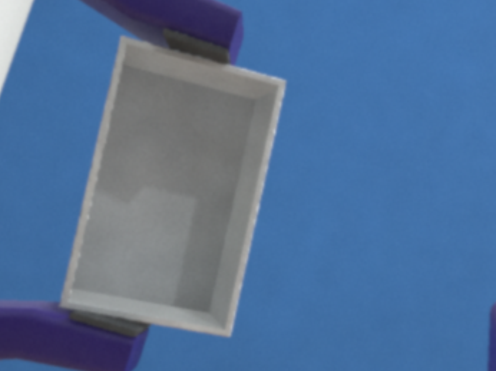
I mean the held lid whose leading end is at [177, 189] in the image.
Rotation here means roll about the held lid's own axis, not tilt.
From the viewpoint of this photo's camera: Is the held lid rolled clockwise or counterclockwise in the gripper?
Counterclockwise

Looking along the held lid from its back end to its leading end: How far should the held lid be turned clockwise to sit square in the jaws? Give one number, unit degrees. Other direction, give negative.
-5.2
